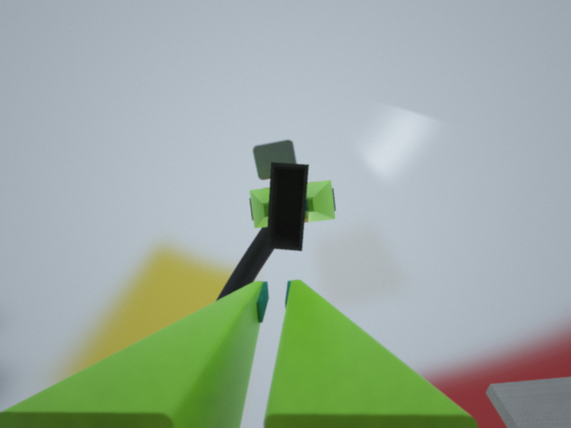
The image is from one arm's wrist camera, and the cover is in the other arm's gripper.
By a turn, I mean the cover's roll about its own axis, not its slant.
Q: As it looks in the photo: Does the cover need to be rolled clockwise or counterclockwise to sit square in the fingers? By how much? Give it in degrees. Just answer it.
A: counterclockwise, 10.9°
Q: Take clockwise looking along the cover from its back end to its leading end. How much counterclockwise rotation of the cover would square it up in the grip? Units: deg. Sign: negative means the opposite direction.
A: -10.9
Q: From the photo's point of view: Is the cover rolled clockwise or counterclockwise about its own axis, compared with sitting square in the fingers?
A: clockwise
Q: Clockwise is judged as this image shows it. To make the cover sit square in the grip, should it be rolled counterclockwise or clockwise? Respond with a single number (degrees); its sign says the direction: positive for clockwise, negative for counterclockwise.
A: -10.9
